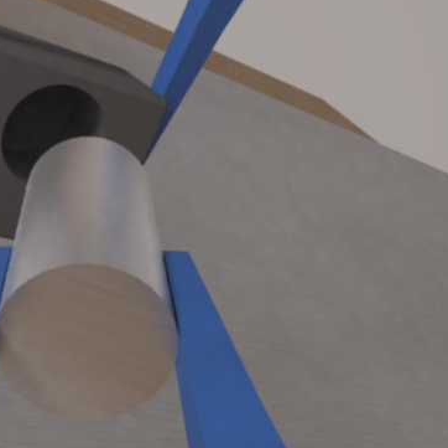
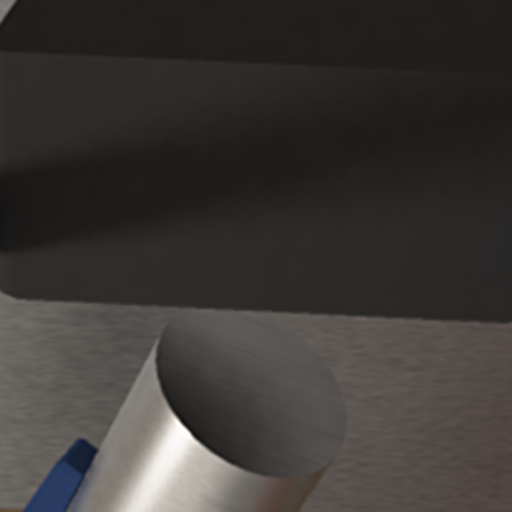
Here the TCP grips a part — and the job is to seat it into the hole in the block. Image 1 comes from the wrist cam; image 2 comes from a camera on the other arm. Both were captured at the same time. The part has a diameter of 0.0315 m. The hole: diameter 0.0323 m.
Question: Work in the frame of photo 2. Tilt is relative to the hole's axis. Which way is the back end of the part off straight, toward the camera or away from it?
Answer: Away from the camera, by 5°.

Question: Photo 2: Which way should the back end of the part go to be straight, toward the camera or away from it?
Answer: Toward the camera, by 5°.

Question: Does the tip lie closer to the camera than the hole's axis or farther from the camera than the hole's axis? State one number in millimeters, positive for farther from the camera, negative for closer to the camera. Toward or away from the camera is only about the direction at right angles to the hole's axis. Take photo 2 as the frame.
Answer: 3.8

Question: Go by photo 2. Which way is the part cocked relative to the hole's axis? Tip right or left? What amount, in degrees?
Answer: right, 22 degrees
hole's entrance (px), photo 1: (54, 137)
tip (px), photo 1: (88, 195)
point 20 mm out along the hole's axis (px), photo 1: (79, 165)
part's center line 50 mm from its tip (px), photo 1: (86, 302)
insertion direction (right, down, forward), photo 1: [-0.34, -0.39, 0.86]
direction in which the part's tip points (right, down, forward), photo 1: [0.04, -0.34, 0.94]
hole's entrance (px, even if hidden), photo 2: (259, 225)
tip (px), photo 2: (252, 383)
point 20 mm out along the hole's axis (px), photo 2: (253, 344)
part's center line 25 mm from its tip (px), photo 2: (189, 490)
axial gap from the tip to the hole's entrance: 30.2 mm
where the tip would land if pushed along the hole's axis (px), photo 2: (260, 210)
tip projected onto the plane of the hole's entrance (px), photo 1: (50, 149)
